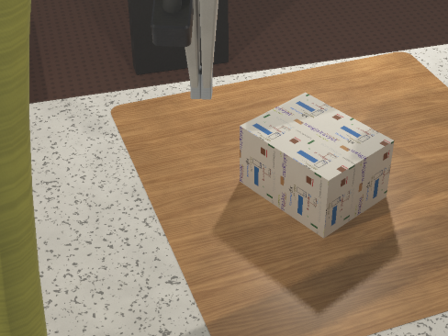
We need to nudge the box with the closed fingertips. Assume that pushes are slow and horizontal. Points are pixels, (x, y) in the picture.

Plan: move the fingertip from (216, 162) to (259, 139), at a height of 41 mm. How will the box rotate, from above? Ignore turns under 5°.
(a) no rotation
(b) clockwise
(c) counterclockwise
b
